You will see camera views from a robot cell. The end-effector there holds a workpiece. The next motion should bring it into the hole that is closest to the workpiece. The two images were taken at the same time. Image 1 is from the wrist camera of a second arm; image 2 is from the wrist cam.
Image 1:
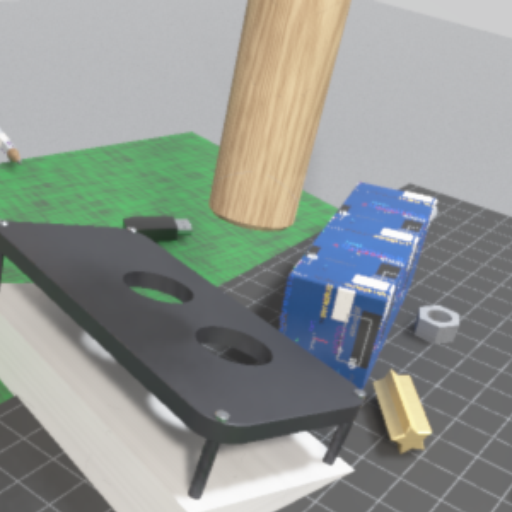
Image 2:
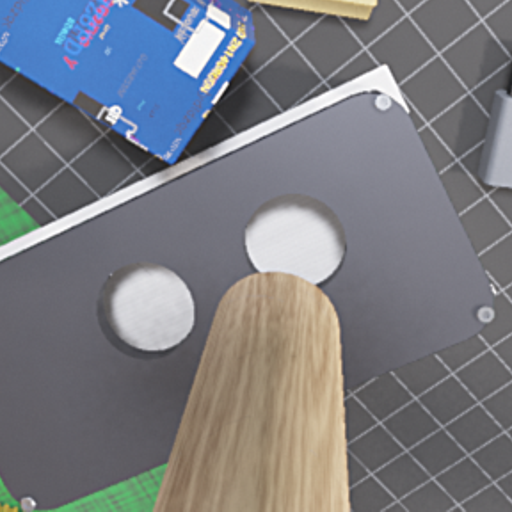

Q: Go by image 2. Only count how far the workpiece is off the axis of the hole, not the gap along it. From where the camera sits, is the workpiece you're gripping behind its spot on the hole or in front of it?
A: Behind
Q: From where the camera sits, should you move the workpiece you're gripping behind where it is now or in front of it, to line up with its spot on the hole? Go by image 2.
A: In front
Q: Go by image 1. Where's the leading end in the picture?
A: (249, 218)
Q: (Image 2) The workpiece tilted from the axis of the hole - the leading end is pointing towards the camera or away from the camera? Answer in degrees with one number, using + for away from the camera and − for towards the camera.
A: -5
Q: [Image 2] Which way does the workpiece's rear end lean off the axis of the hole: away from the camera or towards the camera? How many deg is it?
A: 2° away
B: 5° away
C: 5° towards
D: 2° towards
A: B
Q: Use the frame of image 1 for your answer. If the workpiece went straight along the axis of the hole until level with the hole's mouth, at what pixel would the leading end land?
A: (212, 338)
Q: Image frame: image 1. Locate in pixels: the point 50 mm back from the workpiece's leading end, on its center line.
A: (286, 55)
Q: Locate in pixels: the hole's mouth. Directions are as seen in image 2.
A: (294, 244)
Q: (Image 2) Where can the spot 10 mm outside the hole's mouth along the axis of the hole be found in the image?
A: (293, 253)
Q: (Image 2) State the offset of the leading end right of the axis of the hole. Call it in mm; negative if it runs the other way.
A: -1.9
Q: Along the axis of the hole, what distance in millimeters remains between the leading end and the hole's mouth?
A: 46.2 mm
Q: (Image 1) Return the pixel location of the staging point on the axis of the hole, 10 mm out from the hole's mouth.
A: (242, 321)
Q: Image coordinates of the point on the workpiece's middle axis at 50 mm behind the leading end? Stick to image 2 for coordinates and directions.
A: (260, 455)
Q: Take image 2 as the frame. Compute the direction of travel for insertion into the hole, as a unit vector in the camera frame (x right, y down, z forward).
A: [0.12, -0.07, 0.99]
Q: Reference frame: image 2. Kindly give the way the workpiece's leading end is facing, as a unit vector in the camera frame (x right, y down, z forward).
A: [0.13, -0.16, 0.98]
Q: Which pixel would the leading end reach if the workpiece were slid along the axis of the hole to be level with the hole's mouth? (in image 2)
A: (284, 271)
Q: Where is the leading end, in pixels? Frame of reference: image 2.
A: (276, 326)
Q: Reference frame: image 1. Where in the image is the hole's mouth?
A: (234, 345)
